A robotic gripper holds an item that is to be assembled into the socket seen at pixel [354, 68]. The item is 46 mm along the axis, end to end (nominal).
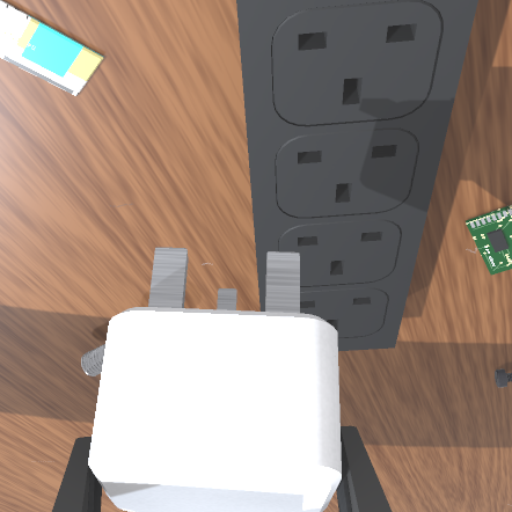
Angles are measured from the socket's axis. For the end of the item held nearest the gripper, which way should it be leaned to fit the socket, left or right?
right

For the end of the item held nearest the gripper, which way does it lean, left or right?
left

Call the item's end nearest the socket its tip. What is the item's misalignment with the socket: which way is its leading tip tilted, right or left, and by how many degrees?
Right, 4.8 degrees

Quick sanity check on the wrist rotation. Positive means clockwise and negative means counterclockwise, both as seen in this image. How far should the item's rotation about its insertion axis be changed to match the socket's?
-4.5°

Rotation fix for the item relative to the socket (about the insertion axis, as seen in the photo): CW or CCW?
CCW

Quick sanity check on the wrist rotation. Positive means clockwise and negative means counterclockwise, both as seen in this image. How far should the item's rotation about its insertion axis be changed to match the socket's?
-4.5°

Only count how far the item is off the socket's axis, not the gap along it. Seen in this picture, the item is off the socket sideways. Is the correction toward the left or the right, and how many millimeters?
Toward the right, 34.3 mm

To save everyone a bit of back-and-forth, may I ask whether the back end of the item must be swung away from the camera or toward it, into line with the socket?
Toward

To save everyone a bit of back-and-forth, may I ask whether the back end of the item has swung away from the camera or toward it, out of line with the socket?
Away

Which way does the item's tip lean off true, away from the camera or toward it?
Toward
